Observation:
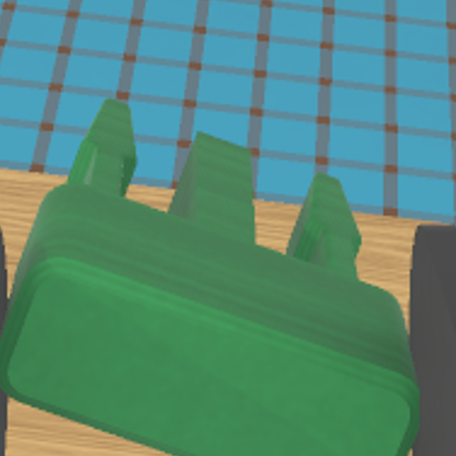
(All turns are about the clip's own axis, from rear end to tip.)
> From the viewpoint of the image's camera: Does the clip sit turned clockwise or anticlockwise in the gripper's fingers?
clockwise
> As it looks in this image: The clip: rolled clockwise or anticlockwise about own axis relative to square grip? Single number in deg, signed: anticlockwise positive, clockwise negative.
-20
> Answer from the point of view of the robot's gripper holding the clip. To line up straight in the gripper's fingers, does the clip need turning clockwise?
no
